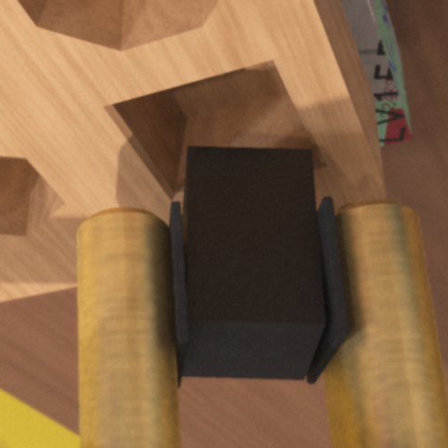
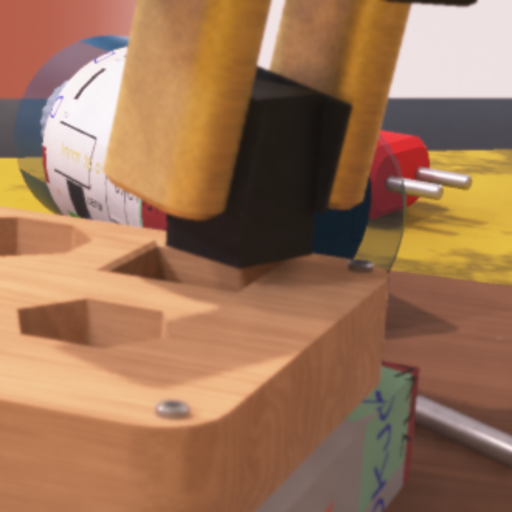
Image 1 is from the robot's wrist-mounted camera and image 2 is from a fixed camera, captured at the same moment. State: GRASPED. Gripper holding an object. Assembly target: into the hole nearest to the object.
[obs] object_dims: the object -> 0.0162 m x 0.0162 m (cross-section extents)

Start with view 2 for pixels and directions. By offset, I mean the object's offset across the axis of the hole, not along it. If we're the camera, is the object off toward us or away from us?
toward us
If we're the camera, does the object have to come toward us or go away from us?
away from us
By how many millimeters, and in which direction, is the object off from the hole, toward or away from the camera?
1.5 mm toward the camera
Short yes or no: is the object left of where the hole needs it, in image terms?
No
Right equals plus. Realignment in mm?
-6.8 mm
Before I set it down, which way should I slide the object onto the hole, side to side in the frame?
Left
